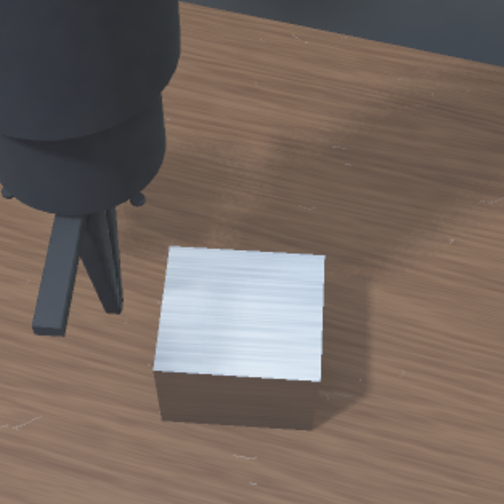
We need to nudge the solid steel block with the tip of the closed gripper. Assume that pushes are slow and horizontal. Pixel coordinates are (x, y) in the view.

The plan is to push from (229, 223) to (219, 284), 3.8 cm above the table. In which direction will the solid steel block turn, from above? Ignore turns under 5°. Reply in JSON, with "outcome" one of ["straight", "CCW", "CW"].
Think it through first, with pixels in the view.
In the view, it goes mostly down.
The center of mass is at (241, 339). Projected to the push's height, it's at (241, 324).
The push's line passes left of the center of mass.
Pushing down, left of the center of mass, turns it counterclockwise.
Answer: {"outcome": "CCW"}
